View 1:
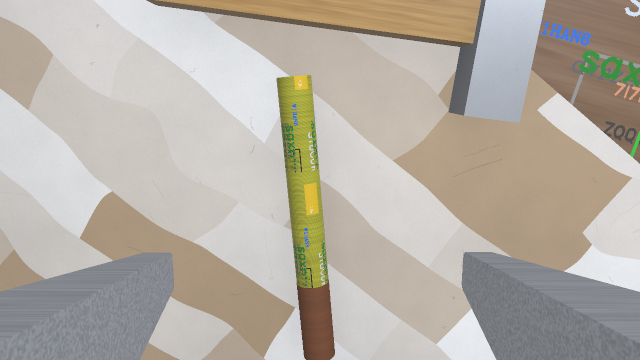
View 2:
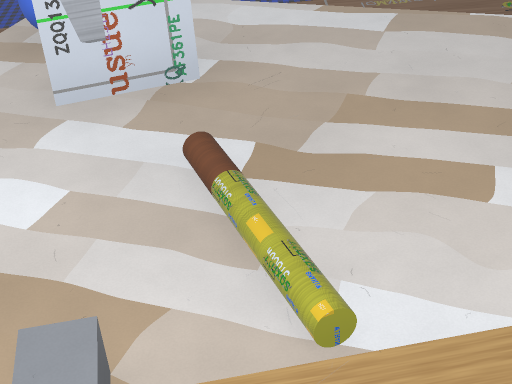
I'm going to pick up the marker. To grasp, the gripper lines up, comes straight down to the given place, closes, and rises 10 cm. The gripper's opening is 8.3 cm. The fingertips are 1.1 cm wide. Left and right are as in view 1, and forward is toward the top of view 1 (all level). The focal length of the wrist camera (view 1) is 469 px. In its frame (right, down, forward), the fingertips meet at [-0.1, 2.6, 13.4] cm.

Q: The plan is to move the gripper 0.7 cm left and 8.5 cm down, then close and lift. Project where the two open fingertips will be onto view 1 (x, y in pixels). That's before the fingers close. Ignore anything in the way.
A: [213, 199] and [391, 199]

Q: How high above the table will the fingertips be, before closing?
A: 1.5 cm

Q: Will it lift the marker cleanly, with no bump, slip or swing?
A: No.
